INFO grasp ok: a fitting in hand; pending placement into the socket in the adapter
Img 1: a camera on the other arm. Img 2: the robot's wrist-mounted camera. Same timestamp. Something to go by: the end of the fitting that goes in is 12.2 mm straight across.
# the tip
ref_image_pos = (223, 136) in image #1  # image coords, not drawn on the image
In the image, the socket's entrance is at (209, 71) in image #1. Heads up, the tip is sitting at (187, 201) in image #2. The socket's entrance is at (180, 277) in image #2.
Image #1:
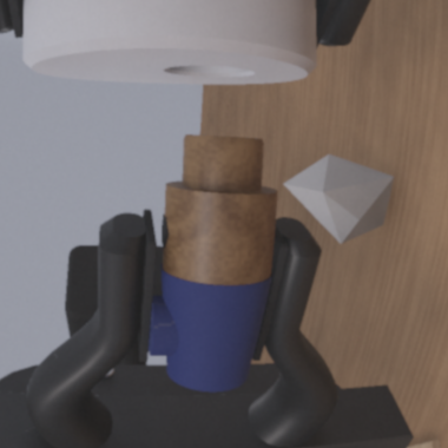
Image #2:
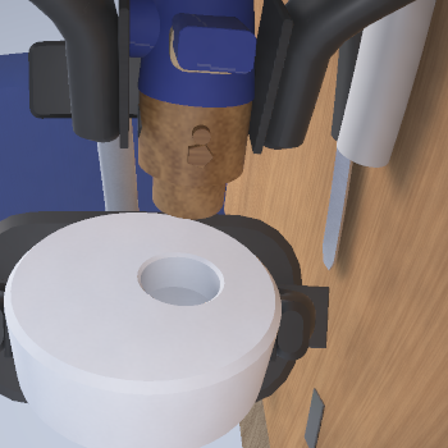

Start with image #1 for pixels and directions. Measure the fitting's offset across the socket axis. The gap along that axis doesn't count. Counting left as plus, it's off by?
-3 mm

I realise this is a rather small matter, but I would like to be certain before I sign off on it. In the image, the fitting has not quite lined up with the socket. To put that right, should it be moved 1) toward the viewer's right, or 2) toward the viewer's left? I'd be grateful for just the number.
2

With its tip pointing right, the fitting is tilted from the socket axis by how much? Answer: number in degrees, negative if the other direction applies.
0

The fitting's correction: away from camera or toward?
Away from the camera.

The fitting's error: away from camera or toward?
Toward the camera.

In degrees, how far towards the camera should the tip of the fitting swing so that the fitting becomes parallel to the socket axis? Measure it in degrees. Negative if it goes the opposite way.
0
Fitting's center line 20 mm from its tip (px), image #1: (216, 264)
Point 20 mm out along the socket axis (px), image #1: (206, 190)
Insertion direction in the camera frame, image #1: [0.01, -0.97, -0.26]
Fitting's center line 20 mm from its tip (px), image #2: (196, 92)
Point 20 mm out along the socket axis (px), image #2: (190, 174)
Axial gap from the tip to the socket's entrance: 11 mm
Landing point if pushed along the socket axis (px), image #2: (182, 251)
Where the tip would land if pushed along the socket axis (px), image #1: (225, 66)
